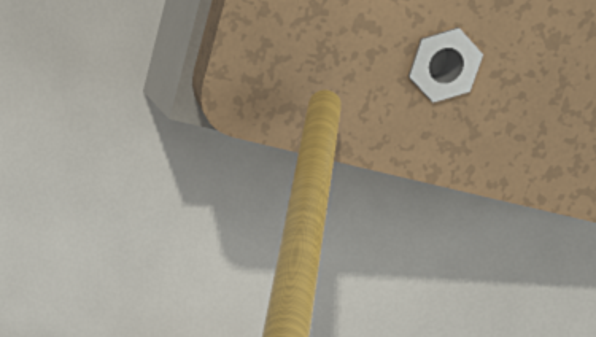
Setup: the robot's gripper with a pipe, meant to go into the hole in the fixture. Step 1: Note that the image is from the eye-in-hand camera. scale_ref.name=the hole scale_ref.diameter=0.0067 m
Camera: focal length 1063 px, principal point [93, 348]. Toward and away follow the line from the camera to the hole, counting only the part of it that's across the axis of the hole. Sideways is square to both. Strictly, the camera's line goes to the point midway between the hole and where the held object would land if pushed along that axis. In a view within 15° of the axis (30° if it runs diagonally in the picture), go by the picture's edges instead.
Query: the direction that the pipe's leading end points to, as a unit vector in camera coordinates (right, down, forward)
[0.24, -0.58, 0.78]
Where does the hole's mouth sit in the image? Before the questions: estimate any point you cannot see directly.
[446, 65]
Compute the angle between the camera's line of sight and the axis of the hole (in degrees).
19
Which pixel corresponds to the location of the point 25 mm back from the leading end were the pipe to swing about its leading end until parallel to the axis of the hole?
[356, 130]
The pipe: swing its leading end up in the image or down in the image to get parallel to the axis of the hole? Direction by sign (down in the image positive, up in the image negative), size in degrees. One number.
19
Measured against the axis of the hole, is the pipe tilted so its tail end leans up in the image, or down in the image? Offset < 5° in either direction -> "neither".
down
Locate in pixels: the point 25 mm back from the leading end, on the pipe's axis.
[314, 165]
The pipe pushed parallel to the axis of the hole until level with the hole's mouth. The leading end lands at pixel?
[318, 100]
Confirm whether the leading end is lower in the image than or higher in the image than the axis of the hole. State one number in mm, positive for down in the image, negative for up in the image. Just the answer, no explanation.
16.8
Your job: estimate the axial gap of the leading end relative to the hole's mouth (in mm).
5.7
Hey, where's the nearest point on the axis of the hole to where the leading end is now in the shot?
[456, 69]
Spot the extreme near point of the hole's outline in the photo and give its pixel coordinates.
[431, 57]
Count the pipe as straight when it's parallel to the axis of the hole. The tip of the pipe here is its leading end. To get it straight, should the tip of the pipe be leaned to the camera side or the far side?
Lean it 6° to the camera side.
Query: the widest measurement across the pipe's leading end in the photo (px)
33
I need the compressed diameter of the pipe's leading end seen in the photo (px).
30
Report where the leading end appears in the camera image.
[324, 105]
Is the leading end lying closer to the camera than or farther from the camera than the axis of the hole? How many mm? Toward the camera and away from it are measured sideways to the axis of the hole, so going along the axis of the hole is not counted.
17.9 mm closer
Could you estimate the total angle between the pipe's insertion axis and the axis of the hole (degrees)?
20
